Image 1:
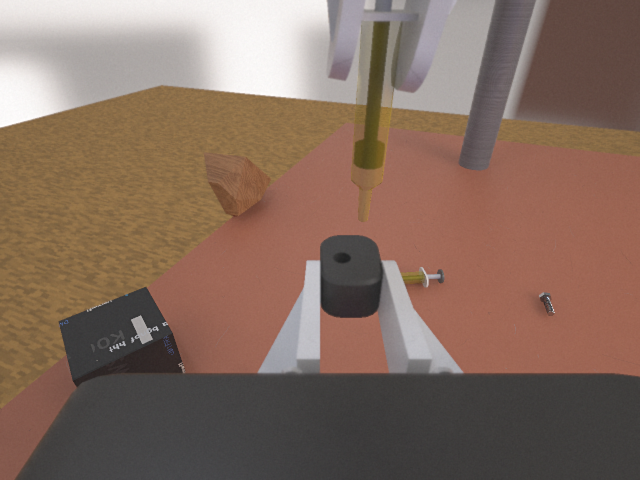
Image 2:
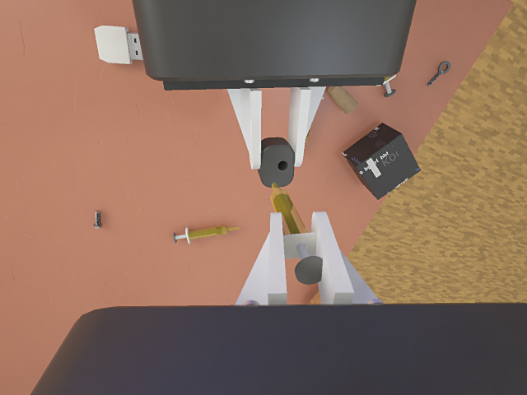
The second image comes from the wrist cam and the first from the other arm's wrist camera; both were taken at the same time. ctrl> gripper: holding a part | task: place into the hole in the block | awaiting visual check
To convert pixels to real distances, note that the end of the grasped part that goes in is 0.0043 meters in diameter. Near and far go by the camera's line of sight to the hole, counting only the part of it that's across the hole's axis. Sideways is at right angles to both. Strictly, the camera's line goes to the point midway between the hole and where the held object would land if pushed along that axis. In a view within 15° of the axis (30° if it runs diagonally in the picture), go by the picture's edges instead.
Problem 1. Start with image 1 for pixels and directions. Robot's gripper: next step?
Shift the part 6.3 mm to the left and 7.6 mm nearer to the camera. Then push it straight in.
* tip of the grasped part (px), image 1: (362, 219)
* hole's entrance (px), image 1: (342, 257)
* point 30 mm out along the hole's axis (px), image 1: (345, 178)
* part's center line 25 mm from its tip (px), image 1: (369, 150)
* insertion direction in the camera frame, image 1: [0.00, 0.82, 0.57]
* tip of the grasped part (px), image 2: (274, 184)
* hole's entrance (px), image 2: (282, 165)
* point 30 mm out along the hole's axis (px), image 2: (294, 187)
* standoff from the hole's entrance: 11.5 mm
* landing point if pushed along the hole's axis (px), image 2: (271, 176)
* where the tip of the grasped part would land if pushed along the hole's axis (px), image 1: (360, 246)
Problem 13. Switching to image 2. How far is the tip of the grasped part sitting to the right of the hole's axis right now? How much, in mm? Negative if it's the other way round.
-9.3
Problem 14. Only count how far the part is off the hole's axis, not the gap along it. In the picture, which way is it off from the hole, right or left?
left
